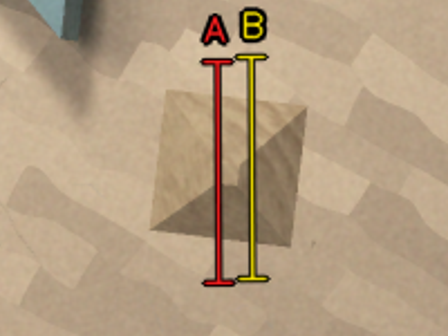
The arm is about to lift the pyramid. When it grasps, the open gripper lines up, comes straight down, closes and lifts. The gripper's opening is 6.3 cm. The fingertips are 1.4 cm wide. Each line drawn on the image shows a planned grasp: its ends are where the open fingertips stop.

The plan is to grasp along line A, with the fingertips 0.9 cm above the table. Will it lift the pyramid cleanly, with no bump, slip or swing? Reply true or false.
false
